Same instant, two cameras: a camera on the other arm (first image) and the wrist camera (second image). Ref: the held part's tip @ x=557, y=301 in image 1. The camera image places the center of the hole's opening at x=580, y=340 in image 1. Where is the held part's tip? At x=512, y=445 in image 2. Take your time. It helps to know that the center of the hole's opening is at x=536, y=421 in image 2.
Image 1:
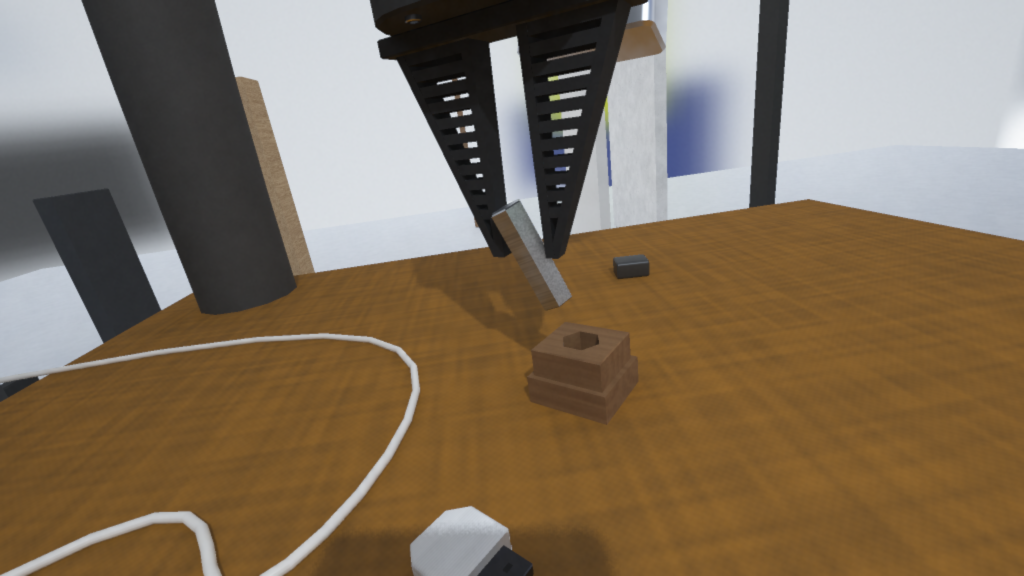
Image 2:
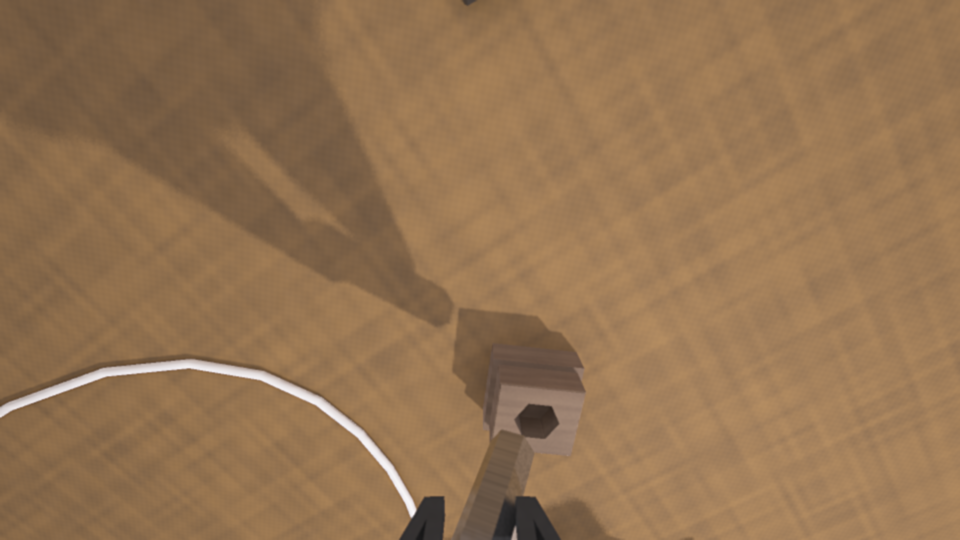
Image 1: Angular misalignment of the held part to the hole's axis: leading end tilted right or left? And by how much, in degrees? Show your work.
Leading end at x=557, y=301
30 mm back along its center line: x=519, y=232
If it were straight, that would be at x=550, y=223
The difference has a component of 31.4 px left
At about 2.8 px/mm, that's 31.4 / 2.8 = 11.2 mm
Its rear end leans asin(11.2 / 30) = 22° that way, so its leading end points right
=> Right, 22 degrees
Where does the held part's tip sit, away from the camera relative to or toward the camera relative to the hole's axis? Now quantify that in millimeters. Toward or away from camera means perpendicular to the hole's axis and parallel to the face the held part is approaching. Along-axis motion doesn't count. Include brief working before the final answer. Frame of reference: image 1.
Image 1: leading end at x=557, y=301, hole at x=580, y=340
Image 2: leading end at x=512, y=445, hole at x=536, y=421
Let g be the gap along the axis, d the offset away from image 1's camera, and s the offset to the right in image 1
s ≈ -7.0 mm
In image 1 it looks 15.1 mm out along the axis: 0.89 g + 0.46 d + 0.01 s = 15.1
In image 2 it looks 5.0 mm out along the axis: 0.65 g - 0.75 d - 0.15 s = 5.0
Solving: g = 13.7 mm, d = 6.6 mm
=> Away, 6.6 mm
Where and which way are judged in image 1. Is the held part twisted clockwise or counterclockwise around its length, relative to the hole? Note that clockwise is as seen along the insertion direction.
Counterclockwise
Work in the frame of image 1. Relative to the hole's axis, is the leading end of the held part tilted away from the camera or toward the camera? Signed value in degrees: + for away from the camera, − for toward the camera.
-1
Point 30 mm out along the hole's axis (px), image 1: x=574, y=263
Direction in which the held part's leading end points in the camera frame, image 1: [0.49, 0.83, 0.26]
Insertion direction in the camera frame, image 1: [0.13, 0.93, 0.34]
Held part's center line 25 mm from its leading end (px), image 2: x=483, y=532
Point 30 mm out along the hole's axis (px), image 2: x=554, y=504
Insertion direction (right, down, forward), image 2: [0.00, -0.30, 0.95]
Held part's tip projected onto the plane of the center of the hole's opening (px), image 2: x=509, y=413
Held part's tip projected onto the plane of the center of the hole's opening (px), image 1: x=561, y=334
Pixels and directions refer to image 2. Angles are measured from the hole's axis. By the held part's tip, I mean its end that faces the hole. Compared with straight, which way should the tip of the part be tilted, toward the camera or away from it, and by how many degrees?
Away from the camera, 5°
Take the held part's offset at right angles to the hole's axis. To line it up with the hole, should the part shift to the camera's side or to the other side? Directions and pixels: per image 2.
the other side
